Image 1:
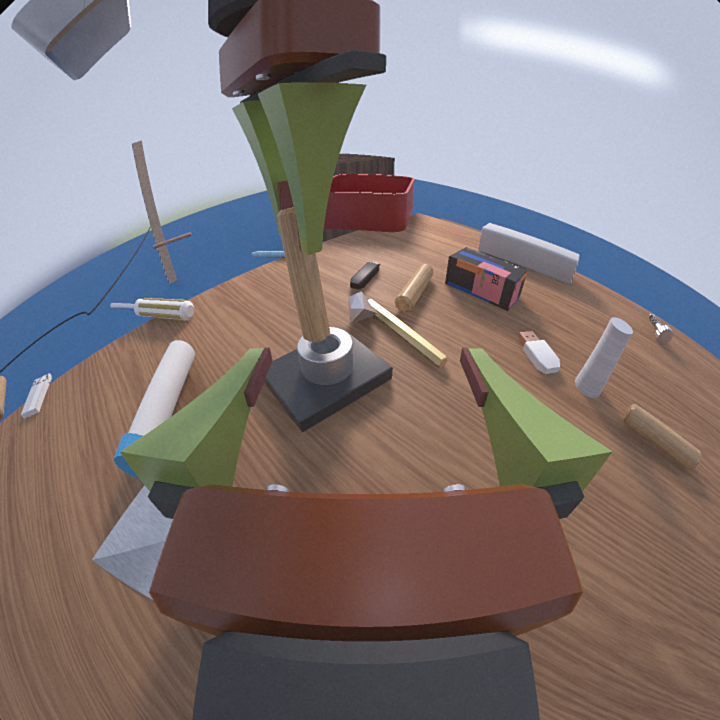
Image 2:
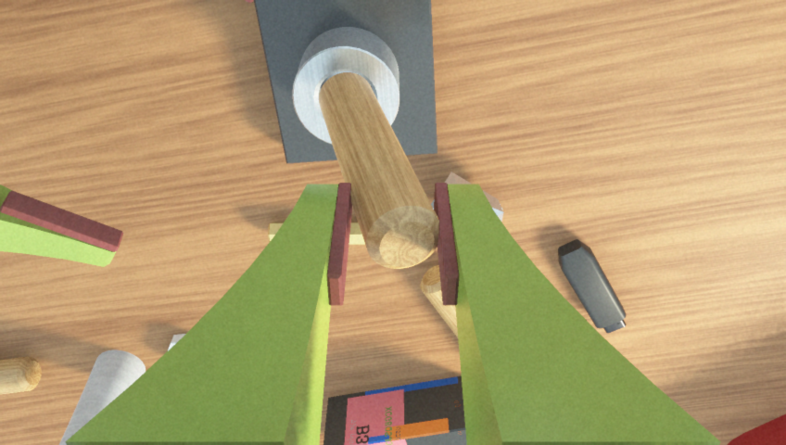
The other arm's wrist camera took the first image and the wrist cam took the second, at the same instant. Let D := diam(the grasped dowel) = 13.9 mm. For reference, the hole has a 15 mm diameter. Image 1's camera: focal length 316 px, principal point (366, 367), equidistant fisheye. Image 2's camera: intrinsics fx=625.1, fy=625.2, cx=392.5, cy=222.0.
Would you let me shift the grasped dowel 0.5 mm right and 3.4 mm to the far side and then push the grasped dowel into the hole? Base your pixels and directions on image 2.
No. Tilt the grasped dowel's back end 13° left, pivoting on its tip. Then make that move, and guide it straight in.
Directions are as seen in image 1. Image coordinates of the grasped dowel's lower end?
(317, 337)
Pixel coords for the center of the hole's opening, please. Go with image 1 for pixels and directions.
(324, 343)
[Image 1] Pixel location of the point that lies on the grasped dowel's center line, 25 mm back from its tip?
(307, 290)
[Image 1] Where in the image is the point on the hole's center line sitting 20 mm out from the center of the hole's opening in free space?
(320, 310)
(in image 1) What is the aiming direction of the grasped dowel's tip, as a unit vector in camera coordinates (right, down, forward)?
[0.12, 0.84, 0.53]
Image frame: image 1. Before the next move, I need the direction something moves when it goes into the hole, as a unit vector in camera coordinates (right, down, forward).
[0.00, 0.72, 0.69]
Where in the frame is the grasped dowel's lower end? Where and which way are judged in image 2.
(344, 95)
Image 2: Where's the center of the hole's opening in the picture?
(345, 99)
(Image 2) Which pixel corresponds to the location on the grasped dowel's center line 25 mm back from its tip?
(363, 140)
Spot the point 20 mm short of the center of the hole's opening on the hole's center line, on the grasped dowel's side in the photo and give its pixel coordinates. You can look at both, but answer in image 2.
(340, 133)
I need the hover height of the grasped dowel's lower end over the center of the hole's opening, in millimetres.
5.1
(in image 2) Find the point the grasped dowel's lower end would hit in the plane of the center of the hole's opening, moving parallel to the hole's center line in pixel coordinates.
(345, 87)
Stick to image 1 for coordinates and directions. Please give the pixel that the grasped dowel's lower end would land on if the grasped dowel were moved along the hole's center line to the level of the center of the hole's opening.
(318, 345)
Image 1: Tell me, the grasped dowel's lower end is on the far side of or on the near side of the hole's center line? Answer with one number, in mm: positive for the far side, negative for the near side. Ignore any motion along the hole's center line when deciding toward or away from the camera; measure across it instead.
-1.3
